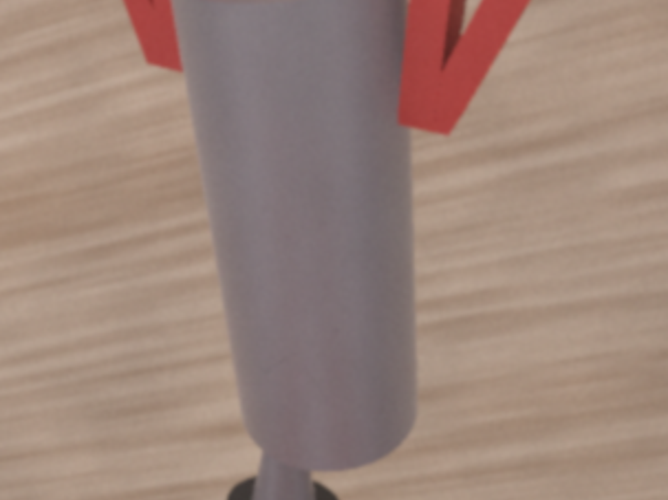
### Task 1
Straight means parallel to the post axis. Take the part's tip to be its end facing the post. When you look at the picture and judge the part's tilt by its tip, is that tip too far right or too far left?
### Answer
The tip is too far right.

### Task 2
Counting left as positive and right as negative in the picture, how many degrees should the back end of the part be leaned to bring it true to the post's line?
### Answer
-6°

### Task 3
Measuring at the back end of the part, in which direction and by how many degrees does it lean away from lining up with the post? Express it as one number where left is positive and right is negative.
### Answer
+6°

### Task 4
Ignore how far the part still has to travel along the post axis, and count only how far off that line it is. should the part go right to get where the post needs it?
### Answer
no

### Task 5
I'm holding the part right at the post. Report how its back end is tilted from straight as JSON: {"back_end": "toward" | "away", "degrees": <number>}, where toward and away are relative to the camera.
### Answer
{"back_end": "toward", "degrees": 19}

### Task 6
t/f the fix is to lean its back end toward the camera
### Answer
false

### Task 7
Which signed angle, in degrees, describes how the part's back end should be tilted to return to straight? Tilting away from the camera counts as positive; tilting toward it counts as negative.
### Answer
+19°

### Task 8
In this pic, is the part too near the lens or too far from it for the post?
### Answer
Too near

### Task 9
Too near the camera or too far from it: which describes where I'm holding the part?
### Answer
Too near the camera.

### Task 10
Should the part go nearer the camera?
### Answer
No
